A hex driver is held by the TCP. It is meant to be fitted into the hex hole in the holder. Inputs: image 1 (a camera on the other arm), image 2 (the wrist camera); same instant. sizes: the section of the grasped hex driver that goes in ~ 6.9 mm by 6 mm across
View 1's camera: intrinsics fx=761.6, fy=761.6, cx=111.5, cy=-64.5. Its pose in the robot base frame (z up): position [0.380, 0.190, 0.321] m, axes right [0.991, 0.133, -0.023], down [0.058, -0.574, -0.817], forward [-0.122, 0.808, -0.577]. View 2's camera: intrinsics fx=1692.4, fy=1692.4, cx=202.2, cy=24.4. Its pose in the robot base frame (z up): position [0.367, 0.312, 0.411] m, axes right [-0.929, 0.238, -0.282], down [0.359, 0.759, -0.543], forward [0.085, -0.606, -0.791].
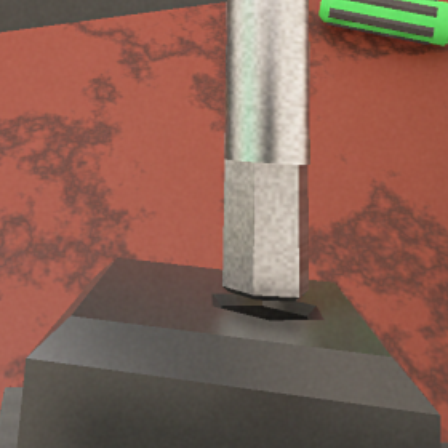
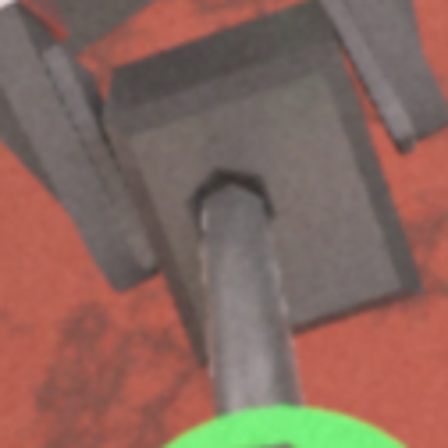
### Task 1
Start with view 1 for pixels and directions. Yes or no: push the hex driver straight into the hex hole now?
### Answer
No. Twist the hex driver 19 deg counterclockwise, as seen from its tail end. Then guide it straight in.
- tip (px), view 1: (265, 293)
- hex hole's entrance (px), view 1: (265, 305)
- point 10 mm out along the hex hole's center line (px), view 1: (270, 172)
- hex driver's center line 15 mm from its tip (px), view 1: (266, 99)
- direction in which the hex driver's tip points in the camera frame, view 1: [-0.05, 0.97, -0.24]
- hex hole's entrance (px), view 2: (231, 209)
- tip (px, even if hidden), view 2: (232, 214)
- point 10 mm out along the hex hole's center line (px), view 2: (232, 243)
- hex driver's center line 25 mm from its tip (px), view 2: (245, 307)
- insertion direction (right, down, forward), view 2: [0.00, -0.22, 0.98]
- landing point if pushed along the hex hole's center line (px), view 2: (232, 211)
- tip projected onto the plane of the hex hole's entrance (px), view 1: (265, 305)
